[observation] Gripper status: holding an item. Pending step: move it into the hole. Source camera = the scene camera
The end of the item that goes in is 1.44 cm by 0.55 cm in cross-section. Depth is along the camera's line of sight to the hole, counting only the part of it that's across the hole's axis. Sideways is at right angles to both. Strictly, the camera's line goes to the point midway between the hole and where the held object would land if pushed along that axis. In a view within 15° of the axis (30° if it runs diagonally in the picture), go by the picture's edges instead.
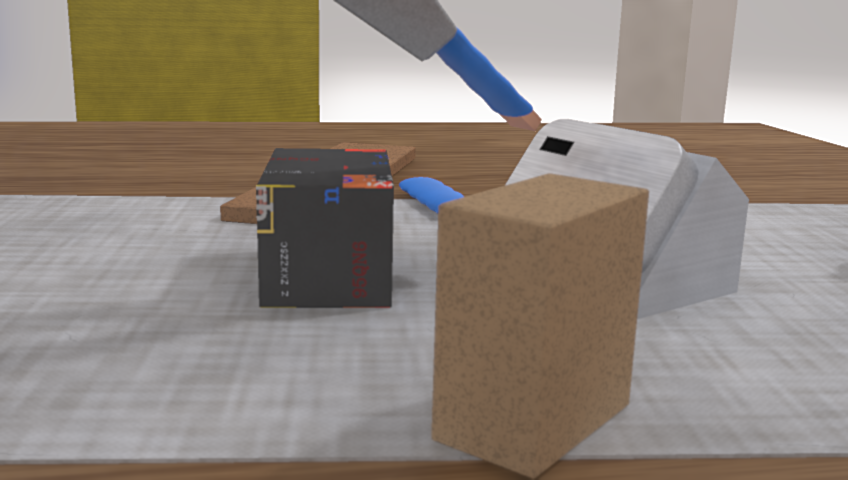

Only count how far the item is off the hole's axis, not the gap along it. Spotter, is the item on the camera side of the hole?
No

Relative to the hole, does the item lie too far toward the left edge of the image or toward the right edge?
It lies too far toward the left edge.

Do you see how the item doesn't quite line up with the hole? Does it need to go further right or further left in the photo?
It needs to go further right.

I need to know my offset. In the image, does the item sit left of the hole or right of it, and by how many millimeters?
Left of it, 2.1 mm

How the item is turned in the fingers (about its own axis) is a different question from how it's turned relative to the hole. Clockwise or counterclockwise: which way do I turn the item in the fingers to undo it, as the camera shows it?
clockwise

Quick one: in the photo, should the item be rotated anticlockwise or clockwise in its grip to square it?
It should be rotated clockwise in its grip.

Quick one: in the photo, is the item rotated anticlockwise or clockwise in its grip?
It's rotated anticlockwise in its grip.
